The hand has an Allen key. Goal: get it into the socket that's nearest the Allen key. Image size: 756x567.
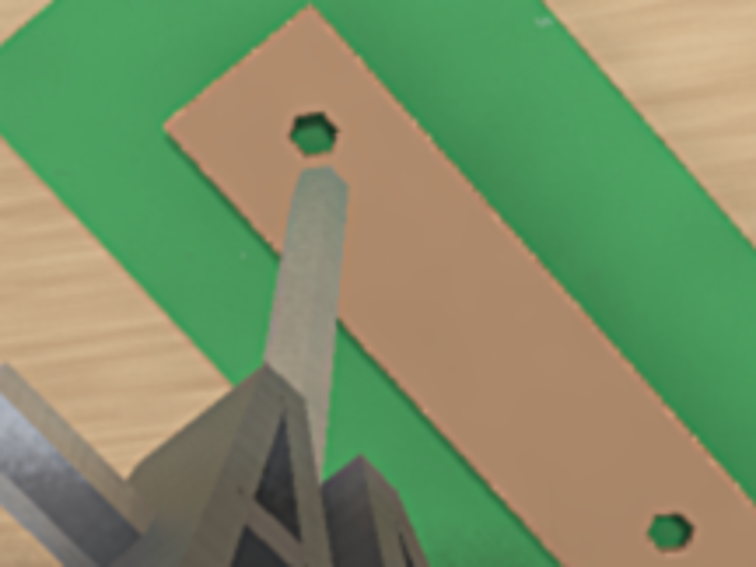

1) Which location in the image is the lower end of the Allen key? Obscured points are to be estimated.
(320, 188)

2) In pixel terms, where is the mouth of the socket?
(313, 136)

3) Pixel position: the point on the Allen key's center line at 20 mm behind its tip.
(310, 267)

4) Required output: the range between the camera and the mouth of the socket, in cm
22.3 cm

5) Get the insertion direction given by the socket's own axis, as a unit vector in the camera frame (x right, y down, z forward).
[0.09, -0.24, 0.97]

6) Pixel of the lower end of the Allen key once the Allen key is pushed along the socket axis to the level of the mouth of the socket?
(337, 113)

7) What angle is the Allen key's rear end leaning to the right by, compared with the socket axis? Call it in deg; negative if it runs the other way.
+2

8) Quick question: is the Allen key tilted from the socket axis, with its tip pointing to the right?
No

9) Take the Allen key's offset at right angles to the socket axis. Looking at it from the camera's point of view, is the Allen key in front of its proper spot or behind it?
front

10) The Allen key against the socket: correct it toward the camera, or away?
away

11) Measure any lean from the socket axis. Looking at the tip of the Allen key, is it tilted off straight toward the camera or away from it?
Toward
